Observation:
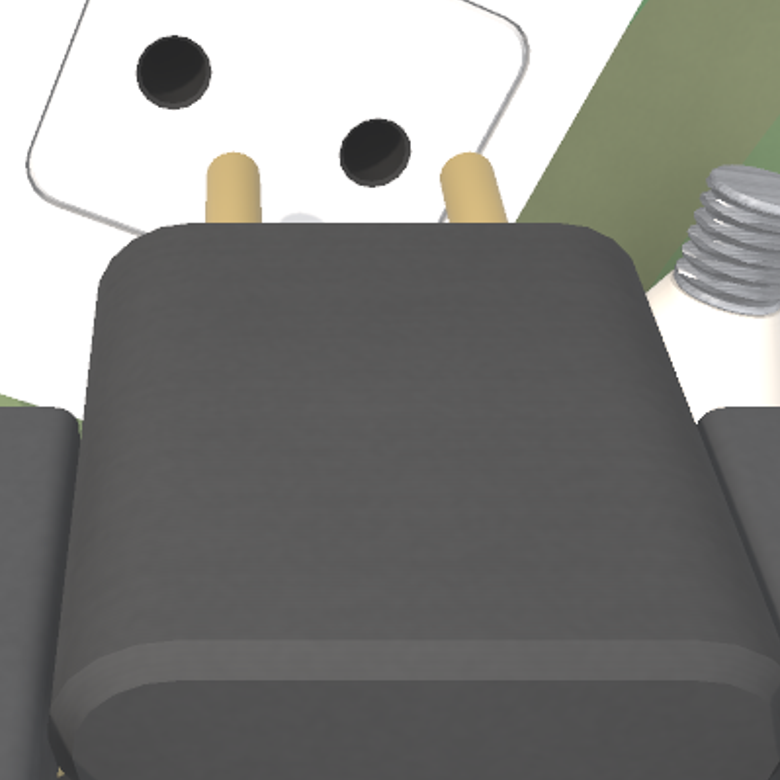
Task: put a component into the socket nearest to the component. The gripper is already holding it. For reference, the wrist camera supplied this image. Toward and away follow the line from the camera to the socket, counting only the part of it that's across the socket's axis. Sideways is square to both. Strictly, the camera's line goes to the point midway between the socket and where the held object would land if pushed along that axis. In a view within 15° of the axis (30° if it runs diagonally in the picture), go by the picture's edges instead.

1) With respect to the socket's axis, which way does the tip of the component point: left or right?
Right

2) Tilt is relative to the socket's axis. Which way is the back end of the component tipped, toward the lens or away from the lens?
Away from the lens

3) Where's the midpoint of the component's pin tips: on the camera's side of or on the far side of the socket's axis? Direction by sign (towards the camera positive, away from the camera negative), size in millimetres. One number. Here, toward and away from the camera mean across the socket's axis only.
-4.0

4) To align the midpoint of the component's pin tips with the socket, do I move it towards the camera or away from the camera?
Towards

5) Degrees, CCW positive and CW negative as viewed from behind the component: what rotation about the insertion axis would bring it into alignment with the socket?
-24°

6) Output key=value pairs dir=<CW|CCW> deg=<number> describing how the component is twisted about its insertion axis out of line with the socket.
dir=CCW deg=24
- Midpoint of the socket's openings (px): [276, 114]
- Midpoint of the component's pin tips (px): [349, 173]
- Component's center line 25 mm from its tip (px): [373, 353]
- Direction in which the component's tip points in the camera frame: [0.00, -0.65, 0.76]
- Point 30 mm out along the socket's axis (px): [331, 268]
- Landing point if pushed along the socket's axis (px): [334, 137]
